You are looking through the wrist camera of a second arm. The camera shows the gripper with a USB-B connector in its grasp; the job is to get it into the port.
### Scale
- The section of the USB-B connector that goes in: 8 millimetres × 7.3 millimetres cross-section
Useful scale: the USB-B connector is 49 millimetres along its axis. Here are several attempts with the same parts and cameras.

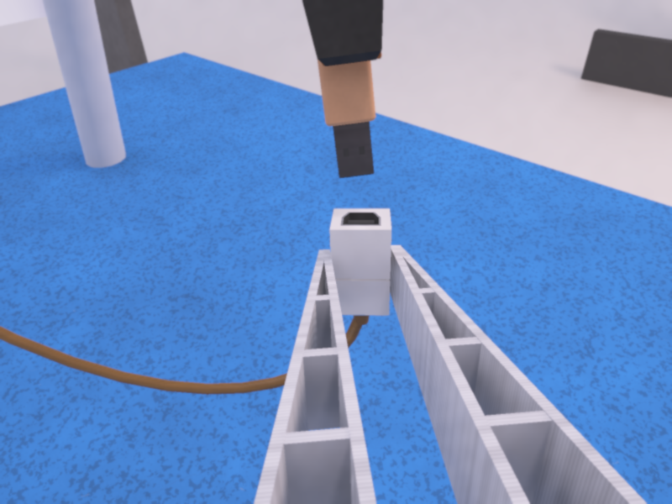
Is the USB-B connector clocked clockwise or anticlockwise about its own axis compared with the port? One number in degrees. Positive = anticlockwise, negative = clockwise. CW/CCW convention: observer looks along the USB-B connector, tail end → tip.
5
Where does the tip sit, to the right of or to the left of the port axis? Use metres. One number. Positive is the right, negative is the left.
-0.001
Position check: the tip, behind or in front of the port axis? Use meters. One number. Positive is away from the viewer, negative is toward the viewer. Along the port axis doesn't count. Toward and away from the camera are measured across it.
-0.001
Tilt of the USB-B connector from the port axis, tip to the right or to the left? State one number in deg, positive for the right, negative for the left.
6
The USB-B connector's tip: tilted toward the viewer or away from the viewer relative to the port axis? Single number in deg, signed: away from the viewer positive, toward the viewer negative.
-3
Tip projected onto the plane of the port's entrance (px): (356, 219)
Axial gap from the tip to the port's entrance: 0.012 m

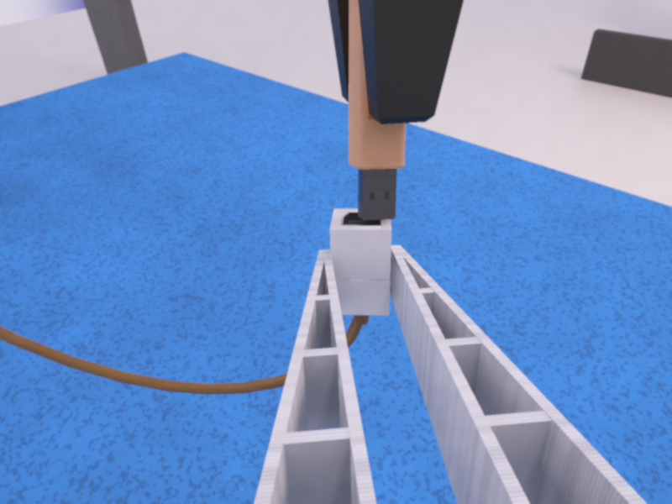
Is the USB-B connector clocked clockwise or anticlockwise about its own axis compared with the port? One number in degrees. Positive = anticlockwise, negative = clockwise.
16
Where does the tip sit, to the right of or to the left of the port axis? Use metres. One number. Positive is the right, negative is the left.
0.003
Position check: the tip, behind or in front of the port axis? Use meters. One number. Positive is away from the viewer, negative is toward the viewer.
-0.001
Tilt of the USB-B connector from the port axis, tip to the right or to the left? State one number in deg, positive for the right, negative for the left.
-1
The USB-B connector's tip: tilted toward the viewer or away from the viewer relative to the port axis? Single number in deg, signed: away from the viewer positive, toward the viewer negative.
-10
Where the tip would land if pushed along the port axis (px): (374, 220)
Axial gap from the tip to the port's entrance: 0.001 m

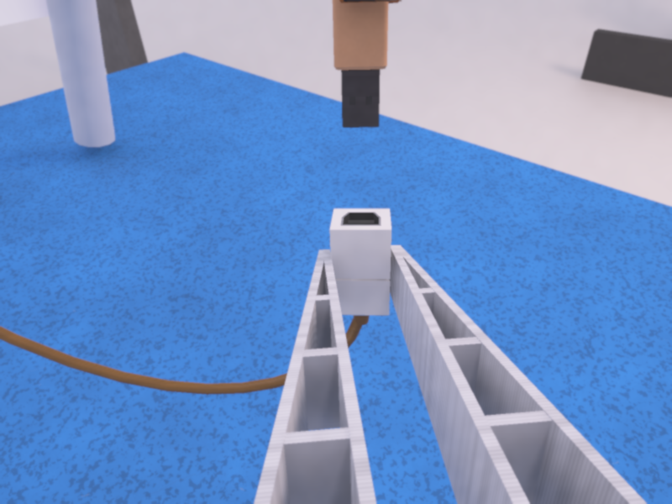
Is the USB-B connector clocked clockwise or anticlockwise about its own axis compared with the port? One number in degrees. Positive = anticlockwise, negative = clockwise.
0
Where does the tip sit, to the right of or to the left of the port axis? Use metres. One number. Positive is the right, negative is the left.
0.000
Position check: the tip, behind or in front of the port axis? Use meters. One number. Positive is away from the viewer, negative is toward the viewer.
0.000
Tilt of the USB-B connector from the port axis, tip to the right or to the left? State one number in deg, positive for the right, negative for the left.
0
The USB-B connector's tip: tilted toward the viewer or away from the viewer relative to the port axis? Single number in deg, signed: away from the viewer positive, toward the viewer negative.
0
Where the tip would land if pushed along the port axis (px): (361, 218)
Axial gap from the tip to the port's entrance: 0.023 m

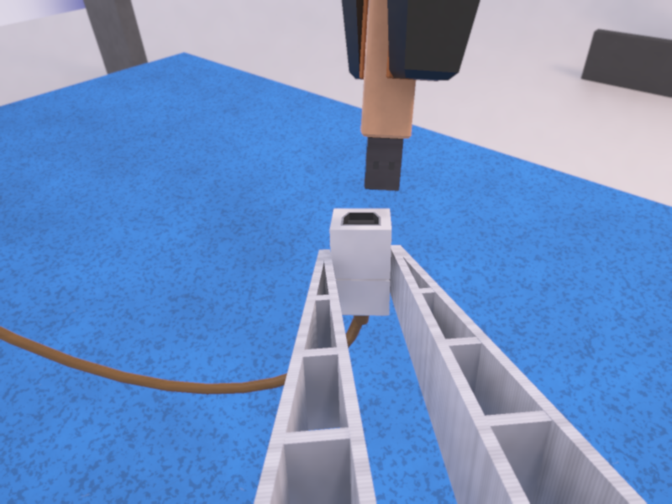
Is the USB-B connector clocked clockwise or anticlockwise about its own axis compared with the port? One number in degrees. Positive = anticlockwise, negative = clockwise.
3
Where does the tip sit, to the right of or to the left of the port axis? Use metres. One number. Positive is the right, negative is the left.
0.005
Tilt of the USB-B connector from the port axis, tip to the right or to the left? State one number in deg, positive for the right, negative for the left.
-3
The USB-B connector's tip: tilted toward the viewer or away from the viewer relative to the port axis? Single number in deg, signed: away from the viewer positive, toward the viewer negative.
-8
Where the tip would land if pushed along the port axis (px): (380, 218)
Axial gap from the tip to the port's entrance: 0.008 m

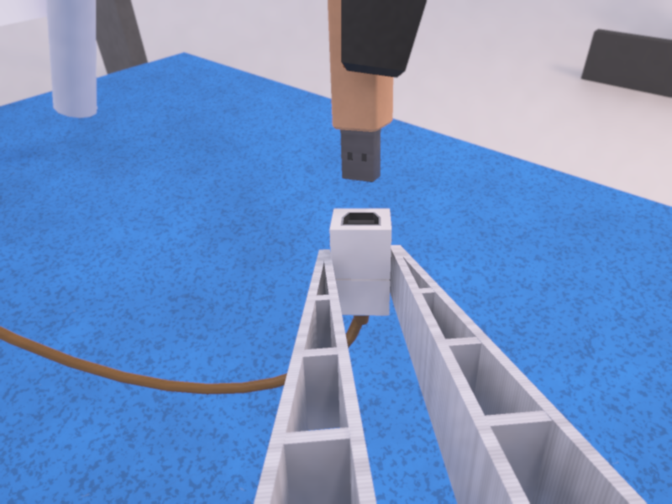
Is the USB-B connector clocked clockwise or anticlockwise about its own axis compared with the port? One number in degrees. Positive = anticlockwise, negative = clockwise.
-22
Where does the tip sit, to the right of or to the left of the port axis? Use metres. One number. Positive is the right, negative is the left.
0.001
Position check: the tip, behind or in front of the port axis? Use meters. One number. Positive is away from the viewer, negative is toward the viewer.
0.001
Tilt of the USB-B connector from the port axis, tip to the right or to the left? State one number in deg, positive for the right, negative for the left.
1
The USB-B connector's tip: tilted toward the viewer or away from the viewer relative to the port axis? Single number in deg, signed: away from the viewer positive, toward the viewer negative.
1
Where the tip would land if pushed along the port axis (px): (363, 216)
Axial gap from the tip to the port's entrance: 0.010 m

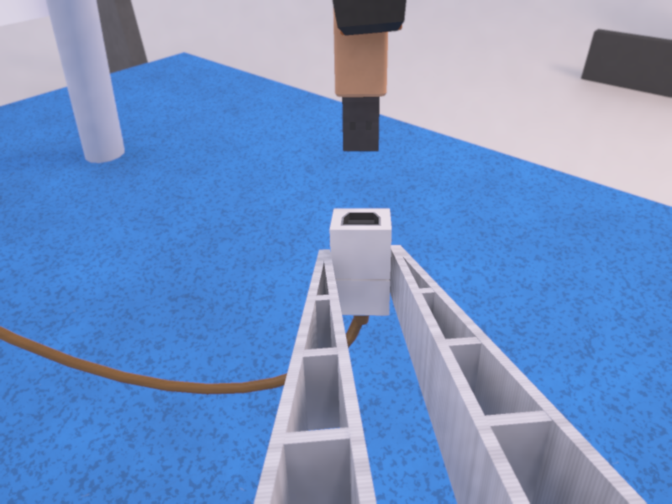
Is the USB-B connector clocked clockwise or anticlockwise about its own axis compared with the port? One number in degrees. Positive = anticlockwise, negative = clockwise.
0
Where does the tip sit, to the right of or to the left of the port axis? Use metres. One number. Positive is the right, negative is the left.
0.000
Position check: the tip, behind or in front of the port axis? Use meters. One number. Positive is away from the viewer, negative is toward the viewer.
0.000
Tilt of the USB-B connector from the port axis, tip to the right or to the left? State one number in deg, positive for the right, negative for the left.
0
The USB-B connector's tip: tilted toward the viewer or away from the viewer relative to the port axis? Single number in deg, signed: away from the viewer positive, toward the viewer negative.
0
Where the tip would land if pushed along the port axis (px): (361, 218)
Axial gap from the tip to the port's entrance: 0.017 m

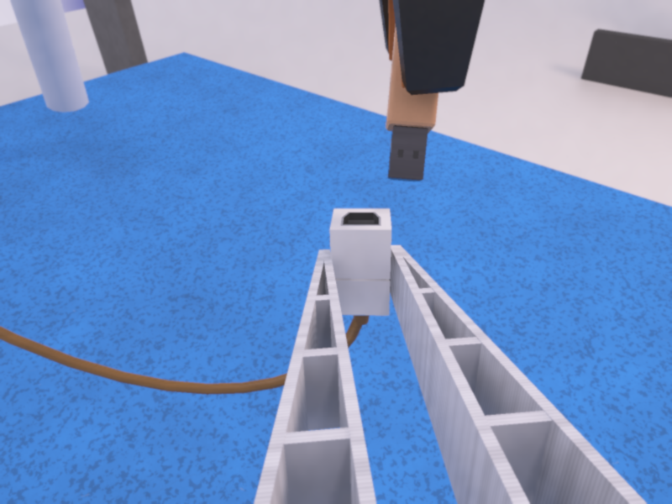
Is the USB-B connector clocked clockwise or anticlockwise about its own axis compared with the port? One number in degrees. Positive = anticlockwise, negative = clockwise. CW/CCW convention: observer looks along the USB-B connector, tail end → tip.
0
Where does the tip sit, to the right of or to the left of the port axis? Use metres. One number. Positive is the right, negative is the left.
0.010
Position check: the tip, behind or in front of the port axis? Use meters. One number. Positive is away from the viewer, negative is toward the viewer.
0.002
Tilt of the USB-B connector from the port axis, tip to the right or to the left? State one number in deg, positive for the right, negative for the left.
-4
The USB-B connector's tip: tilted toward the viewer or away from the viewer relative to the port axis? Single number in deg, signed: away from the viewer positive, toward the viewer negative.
-21
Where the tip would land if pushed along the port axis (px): (402, 215)
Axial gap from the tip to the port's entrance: 0.009 m
